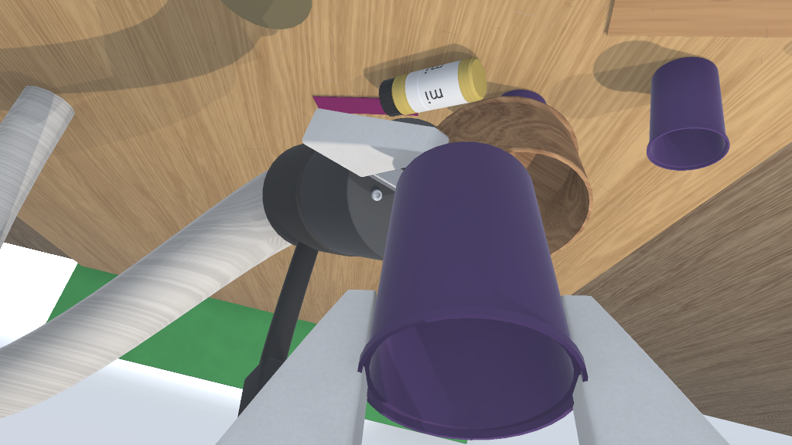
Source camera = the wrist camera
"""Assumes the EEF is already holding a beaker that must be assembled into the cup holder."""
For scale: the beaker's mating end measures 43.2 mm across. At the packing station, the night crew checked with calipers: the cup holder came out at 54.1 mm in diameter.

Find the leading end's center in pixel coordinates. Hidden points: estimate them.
(463, 200)
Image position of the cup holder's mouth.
(508, 215)
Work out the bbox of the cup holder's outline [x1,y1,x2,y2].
[430, 152, 589, 266]
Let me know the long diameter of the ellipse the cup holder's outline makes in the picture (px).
160 px
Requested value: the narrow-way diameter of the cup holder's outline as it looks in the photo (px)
112 px
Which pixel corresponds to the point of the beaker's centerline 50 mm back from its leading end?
(467, 330)
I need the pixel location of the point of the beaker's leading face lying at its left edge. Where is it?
(396, 209)
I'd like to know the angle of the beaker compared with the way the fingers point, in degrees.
0 degrees
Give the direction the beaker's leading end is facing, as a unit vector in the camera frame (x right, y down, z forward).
[0.08, -0.66, 0.75]
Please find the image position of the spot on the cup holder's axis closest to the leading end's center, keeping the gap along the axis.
(512, 234)
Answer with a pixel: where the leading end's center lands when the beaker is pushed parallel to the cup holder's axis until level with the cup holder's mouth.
(461, 181)
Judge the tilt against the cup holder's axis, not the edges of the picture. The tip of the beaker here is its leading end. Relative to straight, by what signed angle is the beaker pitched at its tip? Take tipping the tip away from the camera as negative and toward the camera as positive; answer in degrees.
-4°
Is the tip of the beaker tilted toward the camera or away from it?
away
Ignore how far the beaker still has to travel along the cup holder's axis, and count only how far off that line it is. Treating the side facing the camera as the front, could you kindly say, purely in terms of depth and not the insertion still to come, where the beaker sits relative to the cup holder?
In front of it
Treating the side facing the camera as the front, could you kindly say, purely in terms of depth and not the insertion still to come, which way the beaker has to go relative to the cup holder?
Toward the back
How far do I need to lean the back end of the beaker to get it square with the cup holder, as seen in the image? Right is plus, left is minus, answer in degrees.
3°
